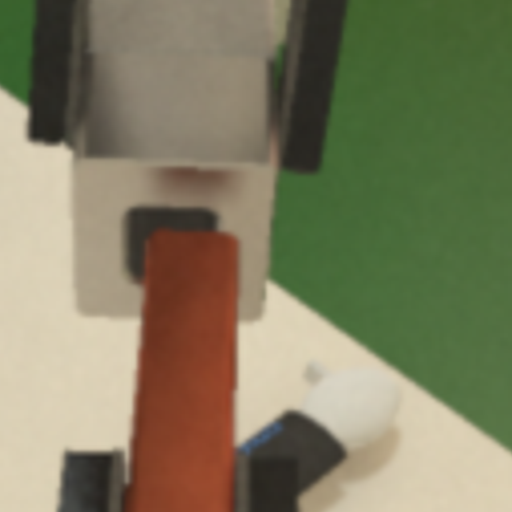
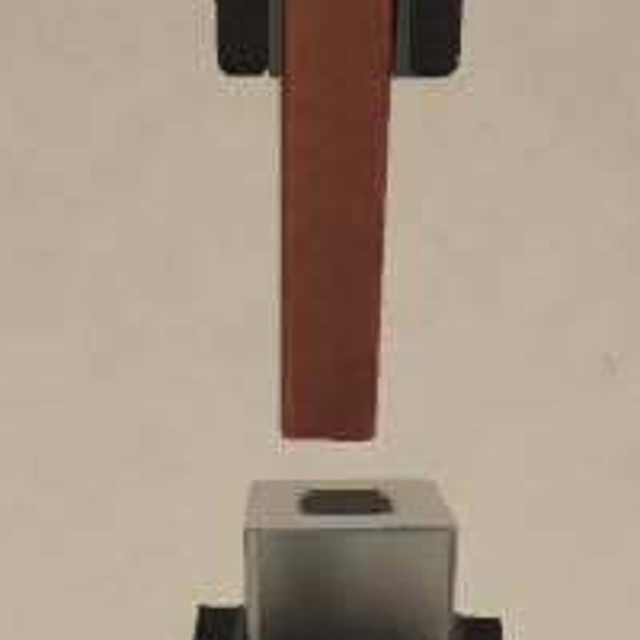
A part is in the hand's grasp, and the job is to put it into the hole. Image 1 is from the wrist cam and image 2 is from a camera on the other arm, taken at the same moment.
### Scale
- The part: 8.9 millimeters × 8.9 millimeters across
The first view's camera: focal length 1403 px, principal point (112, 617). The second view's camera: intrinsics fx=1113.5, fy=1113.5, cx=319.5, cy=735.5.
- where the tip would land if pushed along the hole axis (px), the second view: (326, 512)
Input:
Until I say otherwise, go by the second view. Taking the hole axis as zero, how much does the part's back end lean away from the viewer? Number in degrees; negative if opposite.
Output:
-4
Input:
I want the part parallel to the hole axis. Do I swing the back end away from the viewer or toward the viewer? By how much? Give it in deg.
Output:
4 deg away
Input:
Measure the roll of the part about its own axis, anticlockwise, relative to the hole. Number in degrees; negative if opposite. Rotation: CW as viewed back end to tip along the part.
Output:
1
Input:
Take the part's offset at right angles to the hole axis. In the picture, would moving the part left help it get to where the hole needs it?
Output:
No
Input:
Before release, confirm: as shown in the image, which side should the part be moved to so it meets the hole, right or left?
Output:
Right
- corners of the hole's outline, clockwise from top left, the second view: (299, 490), (388, 490), (396, 512), (301, 513)
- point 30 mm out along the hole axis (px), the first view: (161, 466)
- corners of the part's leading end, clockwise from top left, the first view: (147, 228), (240, 231), (235, 306), (146, 303)
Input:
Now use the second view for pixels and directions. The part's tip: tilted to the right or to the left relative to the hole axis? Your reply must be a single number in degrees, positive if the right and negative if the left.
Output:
-1
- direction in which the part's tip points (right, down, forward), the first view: [0.07, -0.77, 0.63]
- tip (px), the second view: (326, 429)
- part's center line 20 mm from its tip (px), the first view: (184, 408)
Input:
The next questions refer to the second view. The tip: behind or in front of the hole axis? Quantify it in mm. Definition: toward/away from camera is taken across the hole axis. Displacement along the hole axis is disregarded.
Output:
4.4 mm in front
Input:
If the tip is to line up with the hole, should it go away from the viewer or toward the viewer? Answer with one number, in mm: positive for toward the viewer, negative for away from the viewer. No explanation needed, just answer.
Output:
-4.4
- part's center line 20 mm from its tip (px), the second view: (331, 198)
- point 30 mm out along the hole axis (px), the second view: (349, 174)
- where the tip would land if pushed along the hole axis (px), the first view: (194, 214)
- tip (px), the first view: (192, 268)
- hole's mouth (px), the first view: (171, 247)
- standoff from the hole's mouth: 8.1 mm
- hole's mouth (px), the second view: (346, 501)
